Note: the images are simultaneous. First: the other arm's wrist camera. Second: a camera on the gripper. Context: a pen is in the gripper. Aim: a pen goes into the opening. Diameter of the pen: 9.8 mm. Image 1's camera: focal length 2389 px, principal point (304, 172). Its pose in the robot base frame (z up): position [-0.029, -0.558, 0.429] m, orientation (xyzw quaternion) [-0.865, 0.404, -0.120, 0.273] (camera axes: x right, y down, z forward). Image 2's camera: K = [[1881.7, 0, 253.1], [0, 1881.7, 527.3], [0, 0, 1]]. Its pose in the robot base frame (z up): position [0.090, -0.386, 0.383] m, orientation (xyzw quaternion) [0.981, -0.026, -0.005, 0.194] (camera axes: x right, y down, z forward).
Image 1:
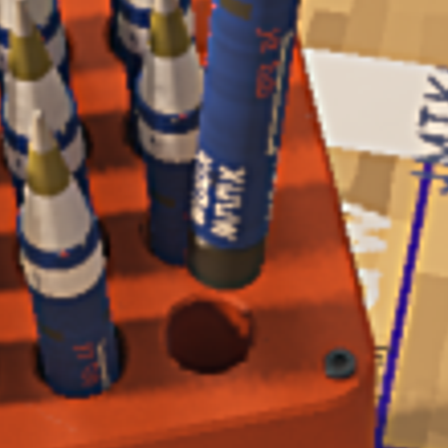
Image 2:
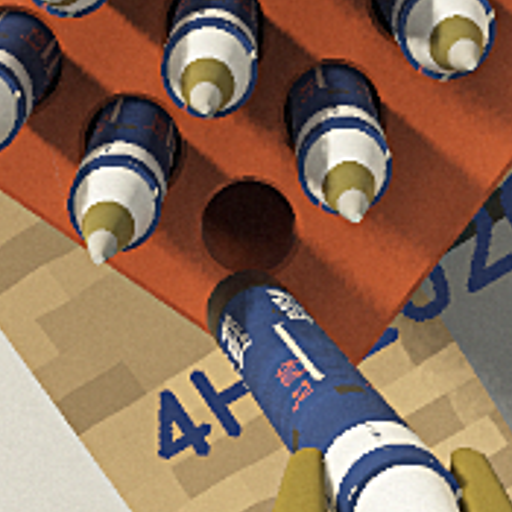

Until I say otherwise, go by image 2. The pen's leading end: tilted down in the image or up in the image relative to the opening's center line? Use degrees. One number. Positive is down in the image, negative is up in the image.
+1
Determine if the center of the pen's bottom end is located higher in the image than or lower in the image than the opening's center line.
lower
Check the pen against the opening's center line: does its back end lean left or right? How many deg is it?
11 deg right
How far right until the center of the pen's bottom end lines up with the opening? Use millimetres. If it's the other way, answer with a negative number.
+0.2
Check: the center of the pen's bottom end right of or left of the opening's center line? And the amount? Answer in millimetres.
0.2 mm left
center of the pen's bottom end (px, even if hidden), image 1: (223, 266)
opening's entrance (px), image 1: (208, 333)
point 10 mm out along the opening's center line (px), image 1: (205, 293)
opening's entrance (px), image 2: (248, 229)
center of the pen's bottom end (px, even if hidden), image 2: (246, 309)
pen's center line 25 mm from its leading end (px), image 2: (294, 371)
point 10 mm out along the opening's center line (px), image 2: (248, 249)
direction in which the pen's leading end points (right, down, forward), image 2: [-0.19, -0.35, 0.92]
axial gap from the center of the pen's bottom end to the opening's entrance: 21.2 mm
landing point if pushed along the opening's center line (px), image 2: (247, 262)
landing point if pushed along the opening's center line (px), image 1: (230, 352)
